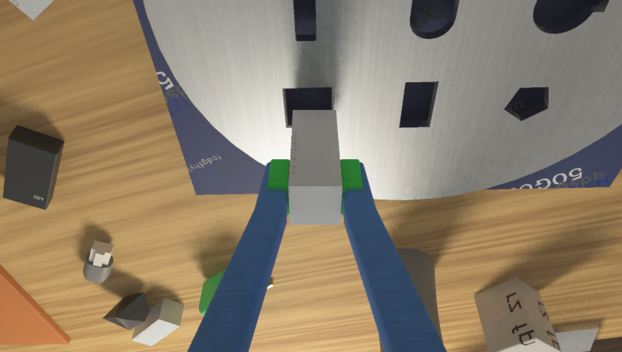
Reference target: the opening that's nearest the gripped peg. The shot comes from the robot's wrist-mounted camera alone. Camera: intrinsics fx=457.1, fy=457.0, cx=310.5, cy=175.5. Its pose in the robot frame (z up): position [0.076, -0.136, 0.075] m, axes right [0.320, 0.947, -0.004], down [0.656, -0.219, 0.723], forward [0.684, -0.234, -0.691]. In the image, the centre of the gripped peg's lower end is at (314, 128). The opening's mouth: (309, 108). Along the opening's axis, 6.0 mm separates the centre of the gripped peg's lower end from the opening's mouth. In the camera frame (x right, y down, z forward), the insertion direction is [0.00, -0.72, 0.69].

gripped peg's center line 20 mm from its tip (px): (314, 157)
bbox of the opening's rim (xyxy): [284, 88, 332, 126]
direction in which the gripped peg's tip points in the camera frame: [0.00, -0.63, 0.78]
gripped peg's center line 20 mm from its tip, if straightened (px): (314, 162)
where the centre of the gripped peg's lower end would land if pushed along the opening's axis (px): (314, 119)
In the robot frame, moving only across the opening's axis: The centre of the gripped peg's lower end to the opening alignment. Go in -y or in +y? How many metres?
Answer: 0.0002 m -y
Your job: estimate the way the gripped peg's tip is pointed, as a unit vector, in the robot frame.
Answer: [0.12, -0.04, -0.99]
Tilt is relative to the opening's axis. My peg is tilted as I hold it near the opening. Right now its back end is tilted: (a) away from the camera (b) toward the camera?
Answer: b
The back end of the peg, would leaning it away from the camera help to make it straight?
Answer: Yes
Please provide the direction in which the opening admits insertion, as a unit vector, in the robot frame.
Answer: [0.00, 0.00, -1.00]
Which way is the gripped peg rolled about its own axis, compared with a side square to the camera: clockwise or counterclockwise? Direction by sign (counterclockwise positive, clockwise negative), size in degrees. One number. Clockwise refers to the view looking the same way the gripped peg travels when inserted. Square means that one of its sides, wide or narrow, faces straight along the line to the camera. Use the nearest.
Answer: -0.8
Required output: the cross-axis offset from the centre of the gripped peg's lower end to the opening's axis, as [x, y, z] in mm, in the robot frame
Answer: [-6.0, -0.2, 0.0]
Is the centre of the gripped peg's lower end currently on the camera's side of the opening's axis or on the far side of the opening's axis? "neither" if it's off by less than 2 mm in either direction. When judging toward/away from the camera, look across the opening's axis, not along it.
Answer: far side
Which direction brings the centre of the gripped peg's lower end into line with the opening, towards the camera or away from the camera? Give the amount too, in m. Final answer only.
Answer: 0.0056 m towards
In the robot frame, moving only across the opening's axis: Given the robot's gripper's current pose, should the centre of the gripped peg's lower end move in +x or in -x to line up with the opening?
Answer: -x
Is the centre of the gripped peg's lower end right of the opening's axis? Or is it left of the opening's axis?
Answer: right
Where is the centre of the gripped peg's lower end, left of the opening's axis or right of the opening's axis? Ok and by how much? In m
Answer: 0.0022 m right
